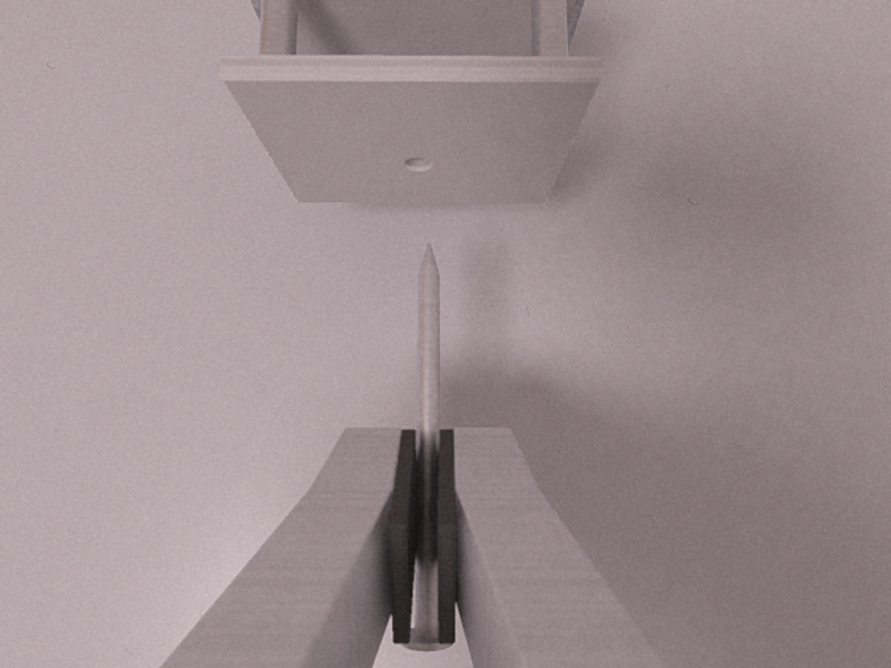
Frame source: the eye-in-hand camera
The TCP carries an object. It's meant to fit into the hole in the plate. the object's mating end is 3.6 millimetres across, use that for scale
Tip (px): [429, 243]
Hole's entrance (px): [417, 164]
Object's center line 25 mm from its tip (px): [428, 396]
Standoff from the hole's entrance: 13.7 mm
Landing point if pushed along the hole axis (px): [429, 165]
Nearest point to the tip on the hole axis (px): [417, 243]
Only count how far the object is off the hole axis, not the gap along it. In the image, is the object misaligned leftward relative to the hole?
No
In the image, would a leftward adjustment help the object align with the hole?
Yes
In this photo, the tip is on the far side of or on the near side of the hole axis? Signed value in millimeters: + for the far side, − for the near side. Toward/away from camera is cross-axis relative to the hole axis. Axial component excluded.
0.2
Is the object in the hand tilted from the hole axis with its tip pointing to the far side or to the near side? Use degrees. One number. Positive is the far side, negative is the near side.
0
